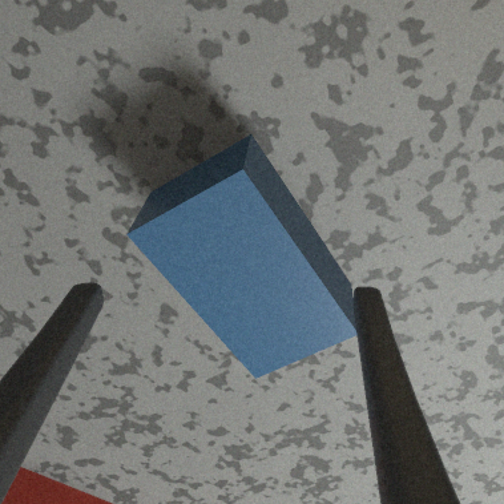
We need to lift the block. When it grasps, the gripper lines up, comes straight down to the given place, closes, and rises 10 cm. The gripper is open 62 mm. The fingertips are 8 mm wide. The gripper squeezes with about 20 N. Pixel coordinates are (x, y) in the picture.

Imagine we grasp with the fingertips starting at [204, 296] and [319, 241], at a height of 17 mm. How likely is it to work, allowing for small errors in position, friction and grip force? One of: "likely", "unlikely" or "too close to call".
likely
